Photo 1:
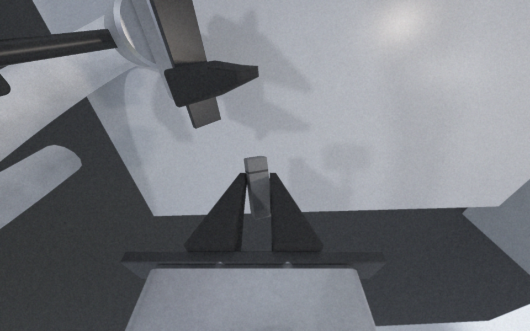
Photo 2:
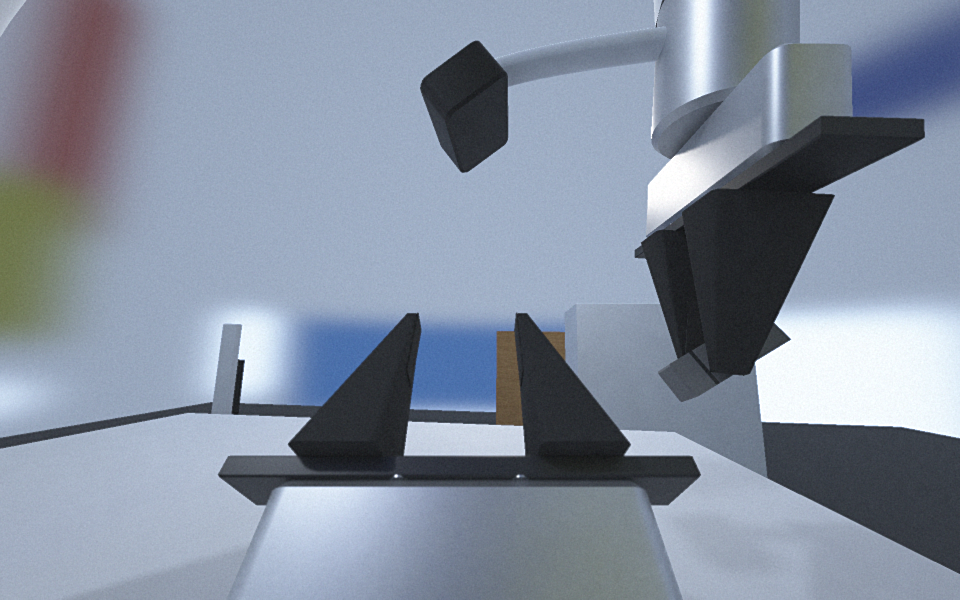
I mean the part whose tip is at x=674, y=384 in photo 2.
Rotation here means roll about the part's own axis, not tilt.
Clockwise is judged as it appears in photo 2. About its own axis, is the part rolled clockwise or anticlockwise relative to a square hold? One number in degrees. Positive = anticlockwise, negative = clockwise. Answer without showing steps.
17

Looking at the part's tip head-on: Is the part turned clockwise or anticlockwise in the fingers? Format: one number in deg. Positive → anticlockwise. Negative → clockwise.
17

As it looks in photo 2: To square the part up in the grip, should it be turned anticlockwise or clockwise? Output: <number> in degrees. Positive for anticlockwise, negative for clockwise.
-17
